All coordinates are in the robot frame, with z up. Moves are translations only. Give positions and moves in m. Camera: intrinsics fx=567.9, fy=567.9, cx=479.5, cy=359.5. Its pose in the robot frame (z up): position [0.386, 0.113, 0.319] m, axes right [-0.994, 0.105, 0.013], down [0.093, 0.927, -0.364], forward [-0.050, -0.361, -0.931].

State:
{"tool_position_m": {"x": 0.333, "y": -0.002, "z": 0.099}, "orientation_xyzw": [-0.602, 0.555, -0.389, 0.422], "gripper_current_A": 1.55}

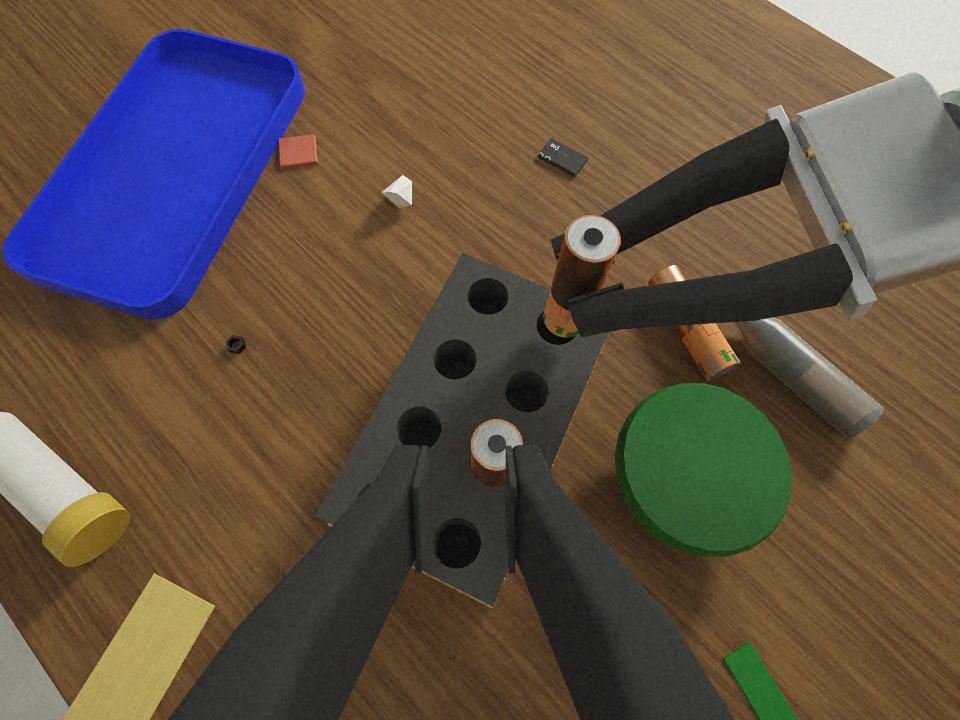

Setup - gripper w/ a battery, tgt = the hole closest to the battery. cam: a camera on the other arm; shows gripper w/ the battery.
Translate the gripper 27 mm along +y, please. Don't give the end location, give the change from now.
{"x": 0.000, "y": 0.027, "z": 0.000}
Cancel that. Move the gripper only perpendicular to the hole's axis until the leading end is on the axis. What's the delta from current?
{"x": 0.002, "y": -0.002, "z": 0.000}
